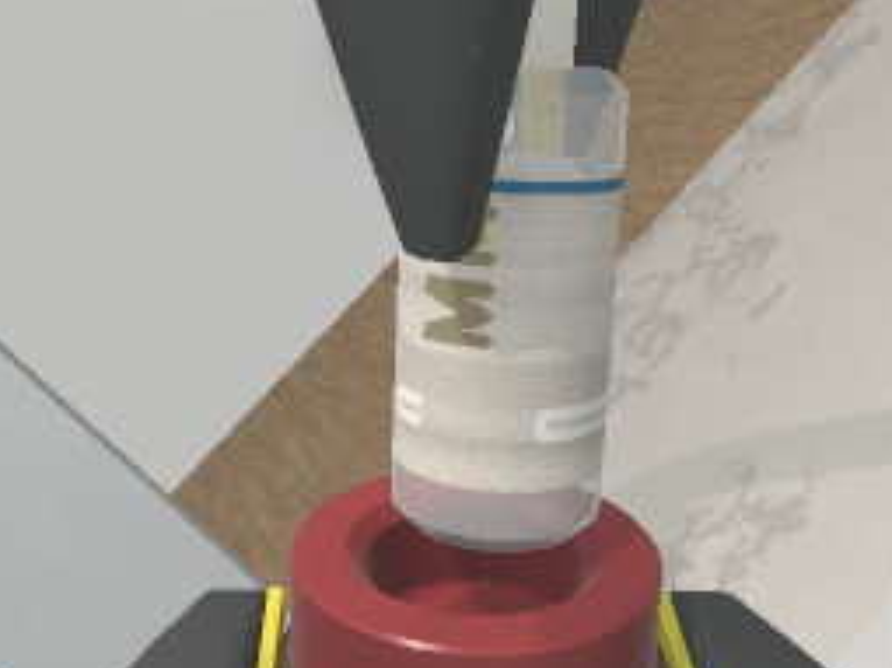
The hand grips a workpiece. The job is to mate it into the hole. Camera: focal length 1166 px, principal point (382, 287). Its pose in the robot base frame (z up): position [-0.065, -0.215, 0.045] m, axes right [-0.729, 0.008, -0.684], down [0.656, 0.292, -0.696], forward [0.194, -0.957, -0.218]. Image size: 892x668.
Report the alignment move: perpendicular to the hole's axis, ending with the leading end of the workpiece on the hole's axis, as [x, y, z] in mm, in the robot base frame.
[1.4, 1.4, 1.4]
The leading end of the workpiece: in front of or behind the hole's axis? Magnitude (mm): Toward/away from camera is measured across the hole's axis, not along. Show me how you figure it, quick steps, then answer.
Leading end at (493, 517), hole at (474, 544)
Gap along the axis ≈ 2.3 mm
Pushed straight in, it lands at (492, 537)
Its miss has a component of 7.8 px away from the viewer
Scale that way ≈ 4.86 px/mm
Offset = 7.8 / 4.86 = 1.6 mm
Final answer: Behind, 1.6 mm
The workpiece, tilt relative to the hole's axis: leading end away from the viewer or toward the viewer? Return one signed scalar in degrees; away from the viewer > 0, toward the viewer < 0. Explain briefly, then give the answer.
If it were straight, the workpiece would be seen about 63° from end-on
It's seen about 68° from end-on
Its back end leans 68 - 63 = 5° away from the viewer, so its leading end points toward the viewer
Final answer: -5
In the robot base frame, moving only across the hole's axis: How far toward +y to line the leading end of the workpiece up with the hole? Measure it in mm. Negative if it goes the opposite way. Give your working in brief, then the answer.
Move to the right ≈ -1.8 mm, along [-0.72, 0.10, -0.68]
Move away from the viewer ≈ -1.6 mm, along [-0.07, -0.99, -0.08]
y: -1.8 × 0.1 + -1.6 × -0.99 = 1.4 mm
Final answer: 1.4
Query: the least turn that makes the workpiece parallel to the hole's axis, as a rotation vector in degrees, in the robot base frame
[-3, 2, -3]
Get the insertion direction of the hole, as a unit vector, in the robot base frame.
[0.69, 0.01, -0.73]
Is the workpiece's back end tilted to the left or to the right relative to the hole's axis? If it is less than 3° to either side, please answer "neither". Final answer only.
neither
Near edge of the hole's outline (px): (471, 604)
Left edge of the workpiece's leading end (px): (411, 511)
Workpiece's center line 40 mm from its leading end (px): (514, 114)
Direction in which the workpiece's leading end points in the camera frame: [-0.03, 0.98, 0.20]
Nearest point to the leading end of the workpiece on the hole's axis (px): (474, 524)
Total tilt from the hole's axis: 5°
